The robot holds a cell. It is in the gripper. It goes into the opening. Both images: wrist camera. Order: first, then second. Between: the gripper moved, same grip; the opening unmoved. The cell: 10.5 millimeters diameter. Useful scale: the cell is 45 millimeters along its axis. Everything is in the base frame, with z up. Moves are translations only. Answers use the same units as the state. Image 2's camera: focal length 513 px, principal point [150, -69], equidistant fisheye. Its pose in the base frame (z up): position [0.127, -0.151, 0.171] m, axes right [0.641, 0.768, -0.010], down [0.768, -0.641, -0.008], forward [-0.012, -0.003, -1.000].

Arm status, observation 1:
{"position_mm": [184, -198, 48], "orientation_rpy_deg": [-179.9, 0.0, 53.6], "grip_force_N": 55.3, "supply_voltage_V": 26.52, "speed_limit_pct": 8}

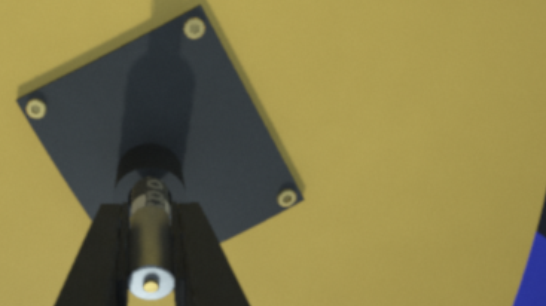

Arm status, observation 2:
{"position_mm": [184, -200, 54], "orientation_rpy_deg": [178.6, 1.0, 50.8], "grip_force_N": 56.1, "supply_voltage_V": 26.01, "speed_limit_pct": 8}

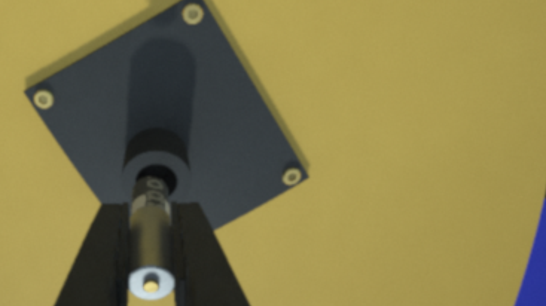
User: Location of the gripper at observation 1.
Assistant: [184, -198, 48]
